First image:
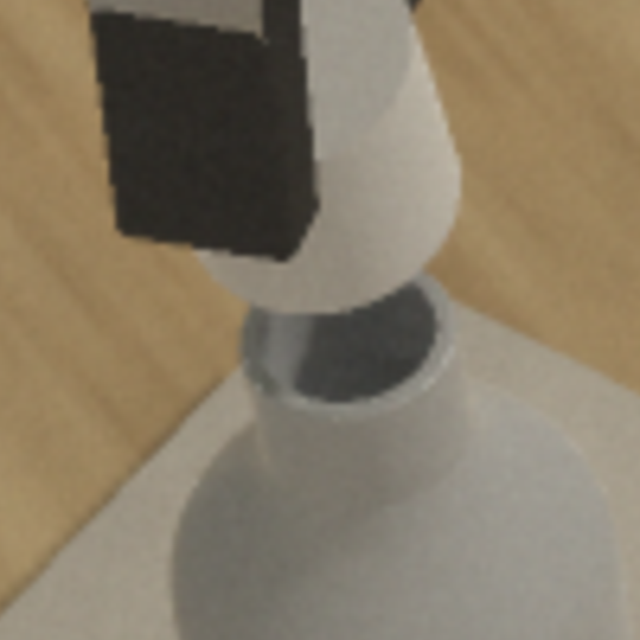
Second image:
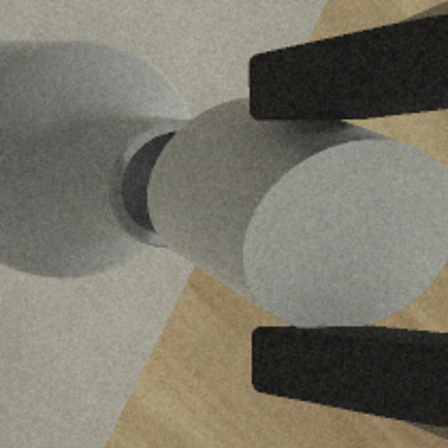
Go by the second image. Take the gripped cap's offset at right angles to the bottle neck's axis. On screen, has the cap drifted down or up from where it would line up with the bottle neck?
Up
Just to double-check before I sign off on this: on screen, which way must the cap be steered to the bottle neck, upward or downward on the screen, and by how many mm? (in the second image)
Downward, 2 mm
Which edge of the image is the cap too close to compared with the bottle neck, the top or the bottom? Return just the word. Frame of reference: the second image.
top
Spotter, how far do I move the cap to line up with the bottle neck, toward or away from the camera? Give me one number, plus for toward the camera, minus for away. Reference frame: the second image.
-1 mm
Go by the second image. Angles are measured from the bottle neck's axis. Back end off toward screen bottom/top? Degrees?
Toward screen bottom, 9.9°
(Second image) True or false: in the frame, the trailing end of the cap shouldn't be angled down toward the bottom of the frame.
True
